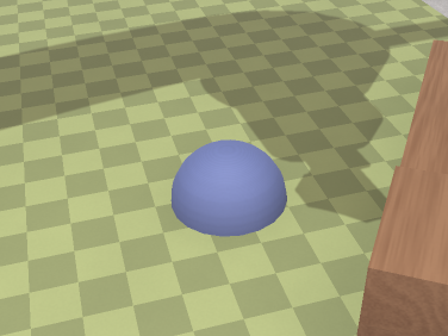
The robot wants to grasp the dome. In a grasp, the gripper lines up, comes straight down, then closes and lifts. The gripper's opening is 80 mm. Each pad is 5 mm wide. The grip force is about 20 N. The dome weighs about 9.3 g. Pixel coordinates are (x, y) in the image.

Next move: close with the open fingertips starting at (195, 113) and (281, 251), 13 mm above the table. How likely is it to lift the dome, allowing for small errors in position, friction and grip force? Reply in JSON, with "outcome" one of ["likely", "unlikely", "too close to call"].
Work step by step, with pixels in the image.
Way in: clear.
The fingers overlap it by 6 mm from their tips.
They meet a corner or a slope.
That's too steep for friction to hold.
Answer: {"outcome": "unlikely"}
